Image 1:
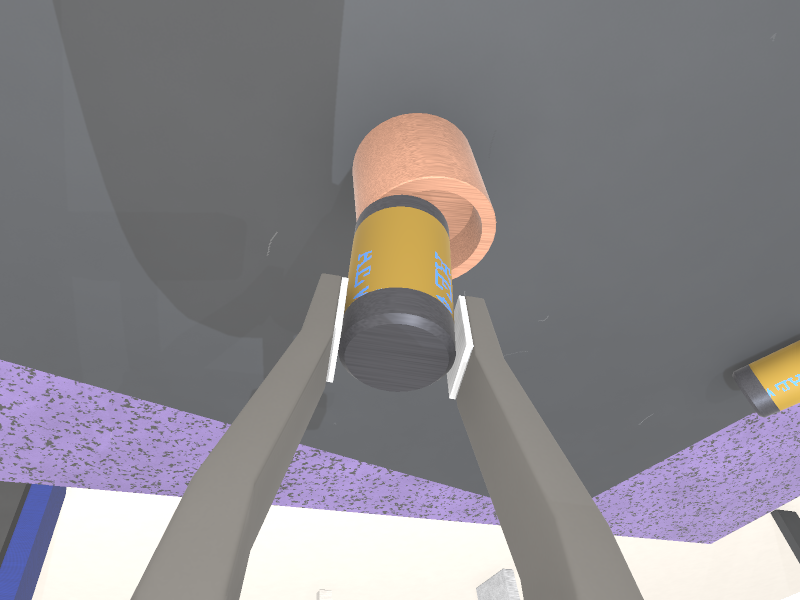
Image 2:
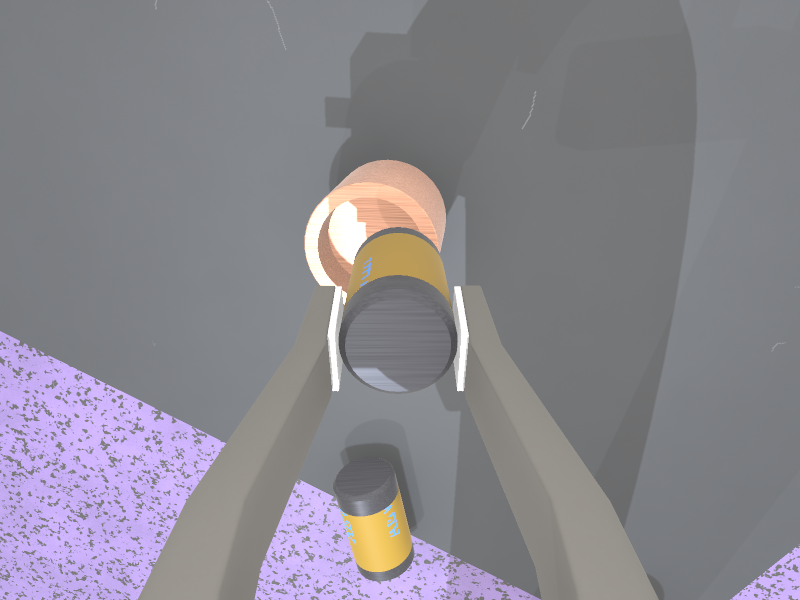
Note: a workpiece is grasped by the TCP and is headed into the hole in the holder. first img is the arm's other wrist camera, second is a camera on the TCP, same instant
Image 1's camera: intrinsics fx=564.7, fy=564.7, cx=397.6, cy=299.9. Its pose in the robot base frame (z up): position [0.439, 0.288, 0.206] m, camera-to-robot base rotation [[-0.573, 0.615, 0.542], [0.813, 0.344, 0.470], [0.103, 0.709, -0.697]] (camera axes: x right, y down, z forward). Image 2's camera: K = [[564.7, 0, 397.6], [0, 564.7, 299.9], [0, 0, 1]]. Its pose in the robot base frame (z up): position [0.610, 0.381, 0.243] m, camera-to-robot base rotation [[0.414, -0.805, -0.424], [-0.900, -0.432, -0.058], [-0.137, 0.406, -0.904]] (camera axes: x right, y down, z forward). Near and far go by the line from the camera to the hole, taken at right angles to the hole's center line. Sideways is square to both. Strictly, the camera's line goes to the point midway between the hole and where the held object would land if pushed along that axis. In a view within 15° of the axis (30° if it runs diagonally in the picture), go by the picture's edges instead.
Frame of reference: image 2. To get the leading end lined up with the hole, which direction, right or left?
left
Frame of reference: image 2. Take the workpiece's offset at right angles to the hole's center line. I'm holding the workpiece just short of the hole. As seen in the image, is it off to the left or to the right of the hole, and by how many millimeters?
To the right, 12.1 mm
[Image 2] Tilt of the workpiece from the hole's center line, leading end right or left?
left
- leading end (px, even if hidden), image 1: (402, 231)
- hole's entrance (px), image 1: (427, 236)
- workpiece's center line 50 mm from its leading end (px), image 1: (397, 335)
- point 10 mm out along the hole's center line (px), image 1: (431, 254)
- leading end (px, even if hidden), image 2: (398, 268)
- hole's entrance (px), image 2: (370, 250)
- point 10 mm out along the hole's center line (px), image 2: (365, 259)
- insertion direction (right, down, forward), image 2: [0.14, -0.41, 0.90]
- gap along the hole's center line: 4.5 mm
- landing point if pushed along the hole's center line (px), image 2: (399, 264)
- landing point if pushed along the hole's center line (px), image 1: (400, 223)
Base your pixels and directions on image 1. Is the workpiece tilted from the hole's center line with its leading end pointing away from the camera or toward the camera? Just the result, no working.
away
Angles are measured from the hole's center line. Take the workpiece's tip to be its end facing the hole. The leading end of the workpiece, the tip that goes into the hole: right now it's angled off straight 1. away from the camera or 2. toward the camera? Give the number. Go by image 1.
1
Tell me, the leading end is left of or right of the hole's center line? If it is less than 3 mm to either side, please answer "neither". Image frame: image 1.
left
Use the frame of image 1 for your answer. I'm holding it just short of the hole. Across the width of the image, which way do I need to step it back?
To the right.
